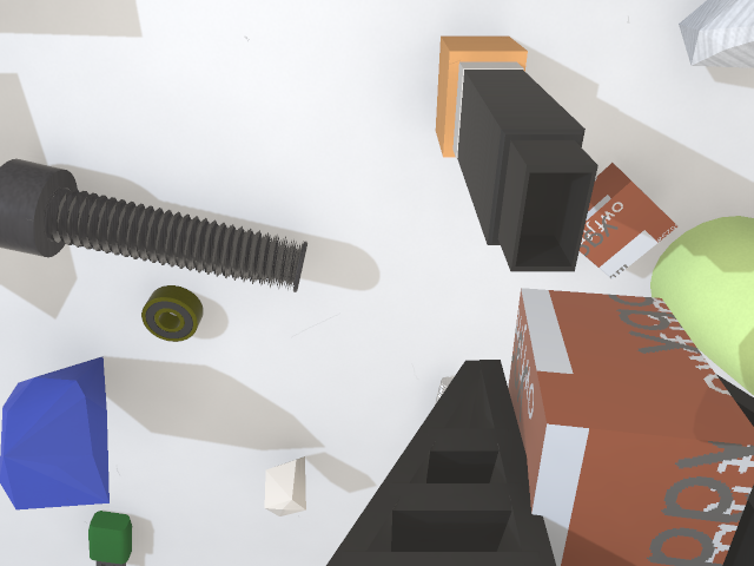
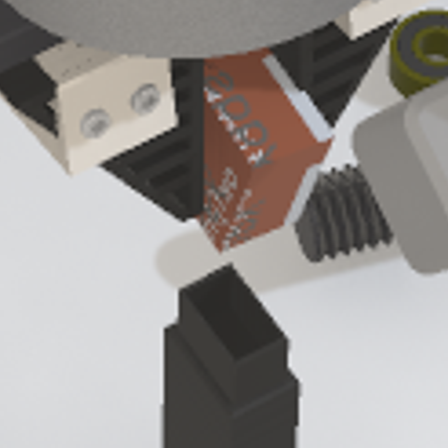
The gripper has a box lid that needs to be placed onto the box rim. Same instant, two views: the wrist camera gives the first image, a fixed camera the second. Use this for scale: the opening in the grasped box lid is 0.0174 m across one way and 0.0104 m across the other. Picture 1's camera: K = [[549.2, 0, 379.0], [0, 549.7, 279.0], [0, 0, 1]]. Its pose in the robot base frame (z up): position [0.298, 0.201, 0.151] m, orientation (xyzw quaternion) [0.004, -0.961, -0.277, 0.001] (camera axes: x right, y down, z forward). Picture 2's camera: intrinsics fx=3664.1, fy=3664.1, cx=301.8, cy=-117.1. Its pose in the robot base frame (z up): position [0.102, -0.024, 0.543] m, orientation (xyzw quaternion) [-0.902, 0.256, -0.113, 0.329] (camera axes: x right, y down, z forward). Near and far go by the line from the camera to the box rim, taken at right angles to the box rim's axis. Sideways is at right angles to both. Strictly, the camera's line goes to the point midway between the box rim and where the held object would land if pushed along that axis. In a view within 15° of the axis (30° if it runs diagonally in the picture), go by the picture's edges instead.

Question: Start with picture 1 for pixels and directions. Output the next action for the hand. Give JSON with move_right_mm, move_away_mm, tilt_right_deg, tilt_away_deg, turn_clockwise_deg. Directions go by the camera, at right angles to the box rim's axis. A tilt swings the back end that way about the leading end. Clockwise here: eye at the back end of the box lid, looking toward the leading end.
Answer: {"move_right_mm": 6.1, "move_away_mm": -5.6, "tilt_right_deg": 3, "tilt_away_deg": 11, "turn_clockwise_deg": 0}
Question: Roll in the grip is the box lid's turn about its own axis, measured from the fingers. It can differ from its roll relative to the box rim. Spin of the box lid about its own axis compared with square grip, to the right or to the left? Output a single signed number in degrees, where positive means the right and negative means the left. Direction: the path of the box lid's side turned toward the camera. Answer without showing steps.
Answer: 1
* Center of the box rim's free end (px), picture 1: (552, 221)
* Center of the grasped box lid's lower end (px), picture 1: (573, 376)
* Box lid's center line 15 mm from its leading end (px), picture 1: (602, 473)
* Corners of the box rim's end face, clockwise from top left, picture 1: (526, 165), (598, 165), (574, 272), (510, 272)
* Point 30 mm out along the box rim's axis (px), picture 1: (637, 364)
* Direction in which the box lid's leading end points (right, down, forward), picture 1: [0.15, -0.41, 0.90]
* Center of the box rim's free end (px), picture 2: (233, 314)
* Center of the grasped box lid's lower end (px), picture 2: (221, 181)
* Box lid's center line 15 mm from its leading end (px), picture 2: (244, 125)
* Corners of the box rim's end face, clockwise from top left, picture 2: (178, 289), (230, 262), (289, 340), (236, 367)
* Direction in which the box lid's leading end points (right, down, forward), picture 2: [-0.24, 0.61, 0.76]
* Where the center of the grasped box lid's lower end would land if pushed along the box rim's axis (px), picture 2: (218, 270)
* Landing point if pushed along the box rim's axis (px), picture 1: (527, 270)
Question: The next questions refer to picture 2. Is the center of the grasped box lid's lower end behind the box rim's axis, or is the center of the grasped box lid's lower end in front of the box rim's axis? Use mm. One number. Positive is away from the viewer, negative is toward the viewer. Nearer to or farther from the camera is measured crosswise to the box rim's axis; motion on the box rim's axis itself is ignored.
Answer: 7.9
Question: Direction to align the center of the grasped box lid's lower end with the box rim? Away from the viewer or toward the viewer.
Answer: Toward
